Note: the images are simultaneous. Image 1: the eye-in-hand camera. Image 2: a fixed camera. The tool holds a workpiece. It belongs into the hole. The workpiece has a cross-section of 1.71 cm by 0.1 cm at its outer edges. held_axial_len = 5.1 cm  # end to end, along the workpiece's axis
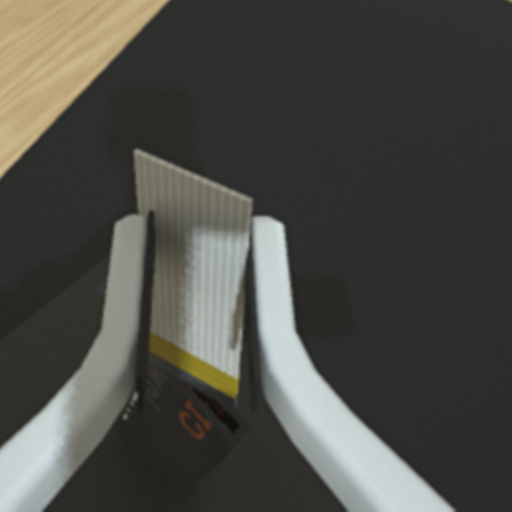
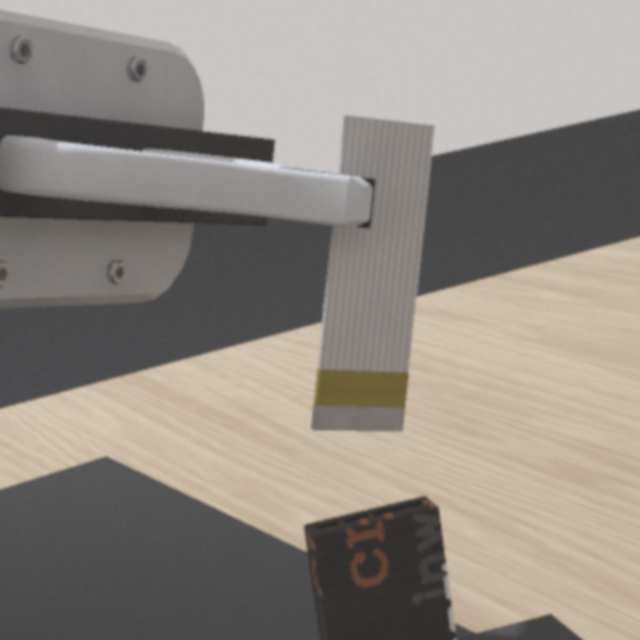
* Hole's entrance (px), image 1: (201, 391)
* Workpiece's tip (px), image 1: (191, 383)
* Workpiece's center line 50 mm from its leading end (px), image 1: (191, 182)
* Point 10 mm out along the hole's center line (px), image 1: (215, 371)
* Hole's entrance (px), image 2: (370, 513)
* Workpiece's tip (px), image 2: (357, 430)
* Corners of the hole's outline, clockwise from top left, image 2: (315, 524), (420, 499), (425, 503), (320, 528)
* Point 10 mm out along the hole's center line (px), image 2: (362, 454)
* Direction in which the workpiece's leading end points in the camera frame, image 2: [-0.10, 0.99, 0.02]
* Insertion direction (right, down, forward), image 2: [0.15, 0.98, 0.14]
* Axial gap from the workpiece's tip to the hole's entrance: 12 mm
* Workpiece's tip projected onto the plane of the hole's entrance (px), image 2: (367, 501)
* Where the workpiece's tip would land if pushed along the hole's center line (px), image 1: (176, 407)
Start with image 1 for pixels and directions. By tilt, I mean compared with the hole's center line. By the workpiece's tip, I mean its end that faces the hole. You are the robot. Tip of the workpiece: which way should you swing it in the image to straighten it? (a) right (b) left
b
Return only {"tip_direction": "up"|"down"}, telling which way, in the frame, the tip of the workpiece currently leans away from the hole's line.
{"tip_direction": "down"}
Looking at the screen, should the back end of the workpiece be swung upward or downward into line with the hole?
downward
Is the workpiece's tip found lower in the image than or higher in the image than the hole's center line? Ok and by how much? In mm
Lower, 3 mm
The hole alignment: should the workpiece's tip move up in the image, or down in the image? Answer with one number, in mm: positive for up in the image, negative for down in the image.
3
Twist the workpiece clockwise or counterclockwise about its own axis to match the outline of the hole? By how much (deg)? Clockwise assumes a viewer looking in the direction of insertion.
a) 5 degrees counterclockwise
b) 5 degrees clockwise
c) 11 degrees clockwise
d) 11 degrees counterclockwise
c
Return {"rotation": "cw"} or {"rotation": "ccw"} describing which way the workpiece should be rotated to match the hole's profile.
{"rotation": "cw"}
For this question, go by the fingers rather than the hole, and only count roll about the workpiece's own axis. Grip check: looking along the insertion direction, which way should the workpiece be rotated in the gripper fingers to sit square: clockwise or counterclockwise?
Counterclockwise
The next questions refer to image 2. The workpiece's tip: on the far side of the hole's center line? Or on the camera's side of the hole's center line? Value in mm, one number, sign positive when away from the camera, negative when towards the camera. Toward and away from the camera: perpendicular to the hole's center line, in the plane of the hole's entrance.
6
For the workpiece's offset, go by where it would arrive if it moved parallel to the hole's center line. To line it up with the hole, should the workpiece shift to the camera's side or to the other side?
the camera's side
